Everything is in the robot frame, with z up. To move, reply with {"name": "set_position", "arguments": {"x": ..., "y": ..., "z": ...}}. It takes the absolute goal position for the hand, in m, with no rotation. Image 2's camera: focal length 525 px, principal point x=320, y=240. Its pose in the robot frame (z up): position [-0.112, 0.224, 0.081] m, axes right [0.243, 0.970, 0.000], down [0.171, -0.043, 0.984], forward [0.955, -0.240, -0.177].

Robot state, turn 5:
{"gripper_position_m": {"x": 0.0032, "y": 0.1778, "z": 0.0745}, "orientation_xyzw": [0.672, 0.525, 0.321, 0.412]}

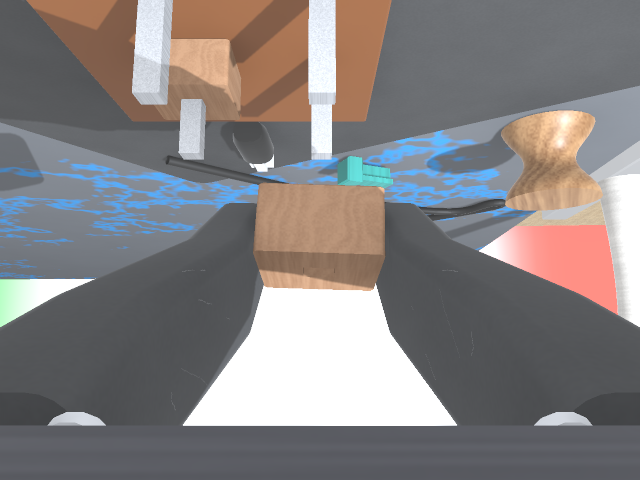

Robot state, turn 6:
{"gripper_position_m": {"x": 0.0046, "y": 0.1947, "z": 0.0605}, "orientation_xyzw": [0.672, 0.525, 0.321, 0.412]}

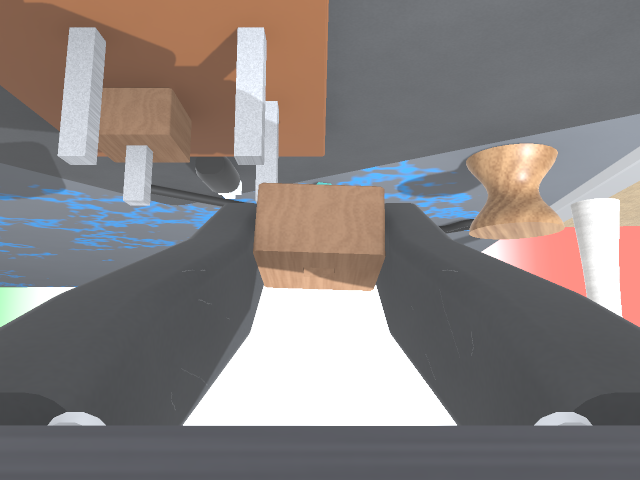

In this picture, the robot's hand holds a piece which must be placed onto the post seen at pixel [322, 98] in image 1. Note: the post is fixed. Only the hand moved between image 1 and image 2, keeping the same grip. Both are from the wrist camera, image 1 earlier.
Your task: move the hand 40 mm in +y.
{"name": "set_position", "arguments": {"x": 0.0046, "y": 0.2347, "z": 0.0605}}
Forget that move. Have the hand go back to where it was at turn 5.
{"name": "set_position", "arguments": {"x": 0.0032, "y": 0.1778, "z": 0.0745}}
